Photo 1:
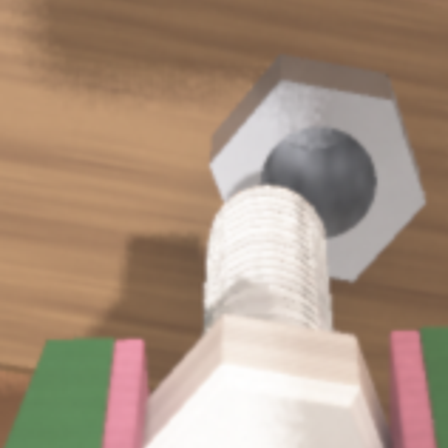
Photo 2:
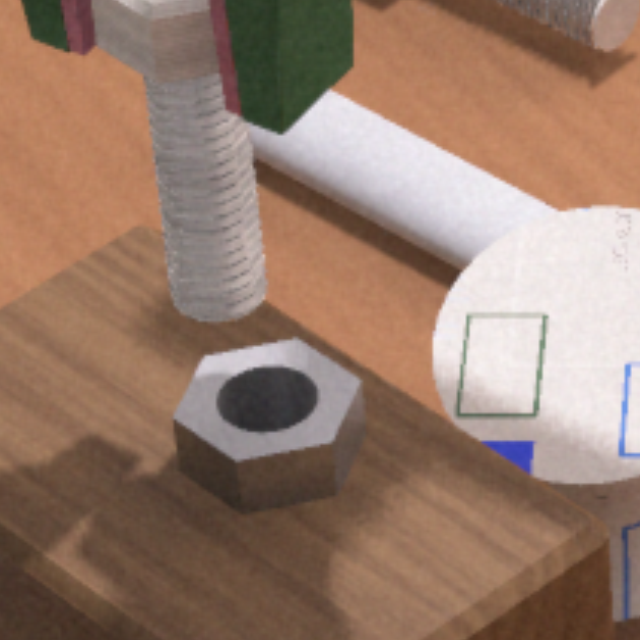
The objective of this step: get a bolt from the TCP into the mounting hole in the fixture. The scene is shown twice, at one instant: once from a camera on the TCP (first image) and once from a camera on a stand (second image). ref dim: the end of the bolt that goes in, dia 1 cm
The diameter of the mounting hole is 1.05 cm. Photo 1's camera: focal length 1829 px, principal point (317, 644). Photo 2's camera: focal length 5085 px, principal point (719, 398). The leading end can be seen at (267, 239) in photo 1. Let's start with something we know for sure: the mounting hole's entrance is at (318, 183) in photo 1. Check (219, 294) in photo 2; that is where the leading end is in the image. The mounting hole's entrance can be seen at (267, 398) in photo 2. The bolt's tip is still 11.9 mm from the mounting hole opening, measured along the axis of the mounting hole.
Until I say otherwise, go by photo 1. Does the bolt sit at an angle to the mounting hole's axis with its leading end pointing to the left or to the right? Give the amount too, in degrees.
0°

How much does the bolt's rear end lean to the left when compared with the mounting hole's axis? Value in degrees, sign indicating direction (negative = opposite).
0

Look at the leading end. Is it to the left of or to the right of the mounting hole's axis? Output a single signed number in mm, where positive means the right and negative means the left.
-4.7

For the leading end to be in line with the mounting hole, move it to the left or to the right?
Right

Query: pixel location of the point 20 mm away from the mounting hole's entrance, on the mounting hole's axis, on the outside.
(325, 275)

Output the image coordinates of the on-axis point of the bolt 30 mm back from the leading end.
(269, 406)

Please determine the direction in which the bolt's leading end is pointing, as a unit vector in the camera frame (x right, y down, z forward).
[-0.03, -0.57, 0.82]

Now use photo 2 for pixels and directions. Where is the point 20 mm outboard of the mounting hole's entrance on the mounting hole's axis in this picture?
(250, 246)

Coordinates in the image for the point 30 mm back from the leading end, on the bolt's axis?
(191, 55)

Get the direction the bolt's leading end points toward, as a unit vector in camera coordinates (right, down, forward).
[0.03, 0.76, 0.65]

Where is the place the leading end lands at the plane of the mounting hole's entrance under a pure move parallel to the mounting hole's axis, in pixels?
(229, 384)

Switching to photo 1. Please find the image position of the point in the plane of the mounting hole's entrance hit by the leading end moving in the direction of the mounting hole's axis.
(266, 187)
